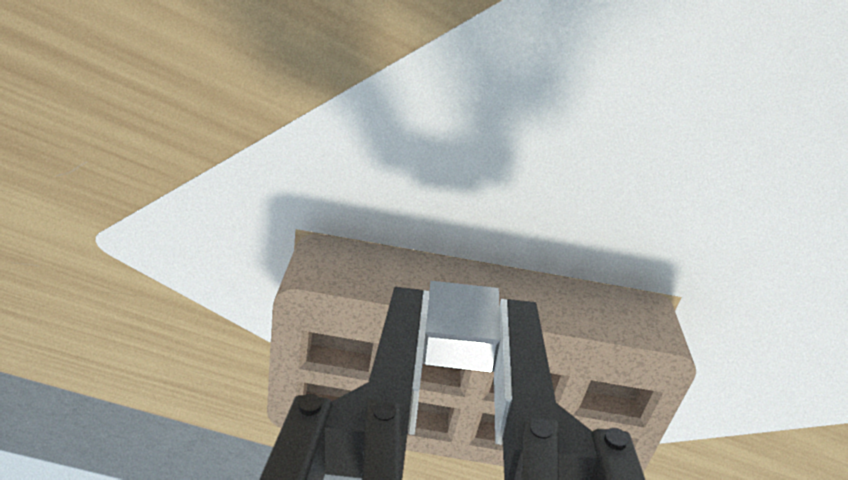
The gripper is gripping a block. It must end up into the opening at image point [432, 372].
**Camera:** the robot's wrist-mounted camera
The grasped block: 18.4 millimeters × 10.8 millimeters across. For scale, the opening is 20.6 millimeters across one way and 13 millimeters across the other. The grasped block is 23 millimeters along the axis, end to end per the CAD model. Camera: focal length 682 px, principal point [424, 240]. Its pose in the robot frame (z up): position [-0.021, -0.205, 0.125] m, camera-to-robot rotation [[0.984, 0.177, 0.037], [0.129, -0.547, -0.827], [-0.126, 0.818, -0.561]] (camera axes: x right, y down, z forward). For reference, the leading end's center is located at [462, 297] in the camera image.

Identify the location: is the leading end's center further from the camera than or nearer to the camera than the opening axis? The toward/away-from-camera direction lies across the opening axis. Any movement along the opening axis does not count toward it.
Nearer
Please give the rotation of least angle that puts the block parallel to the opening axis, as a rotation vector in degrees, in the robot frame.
[0, 0, 0]
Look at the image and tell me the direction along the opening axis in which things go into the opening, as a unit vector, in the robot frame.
[0.00, -0.38, -0.93]
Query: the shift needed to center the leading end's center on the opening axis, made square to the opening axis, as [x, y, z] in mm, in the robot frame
[-2.1, -36.1, 14.7]
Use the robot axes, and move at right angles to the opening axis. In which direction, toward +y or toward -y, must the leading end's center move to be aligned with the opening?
-y
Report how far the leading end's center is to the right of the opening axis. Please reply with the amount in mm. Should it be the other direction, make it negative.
7.5
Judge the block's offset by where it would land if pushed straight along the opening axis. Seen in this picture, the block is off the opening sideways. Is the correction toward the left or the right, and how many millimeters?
Toward the left, 7.5 mm
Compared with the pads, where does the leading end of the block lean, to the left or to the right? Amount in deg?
0.0°
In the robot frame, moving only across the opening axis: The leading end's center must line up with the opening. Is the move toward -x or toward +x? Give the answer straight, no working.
-x
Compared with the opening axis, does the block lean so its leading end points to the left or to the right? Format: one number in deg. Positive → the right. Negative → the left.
0.0
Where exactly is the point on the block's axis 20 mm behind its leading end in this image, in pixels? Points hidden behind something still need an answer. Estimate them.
[460, 347]
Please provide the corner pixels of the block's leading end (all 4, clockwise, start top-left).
[433, 281], [494, 288], [490, 313], [430, 307]
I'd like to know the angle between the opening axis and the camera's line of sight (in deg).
44.6°
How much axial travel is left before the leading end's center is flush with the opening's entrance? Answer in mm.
9.5 mm
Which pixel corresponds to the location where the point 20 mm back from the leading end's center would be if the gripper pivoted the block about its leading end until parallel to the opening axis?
[460, 347]
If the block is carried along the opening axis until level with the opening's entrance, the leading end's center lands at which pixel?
[463, 277]
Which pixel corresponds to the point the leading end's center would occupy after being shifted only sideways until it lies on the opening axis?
[430, 394]
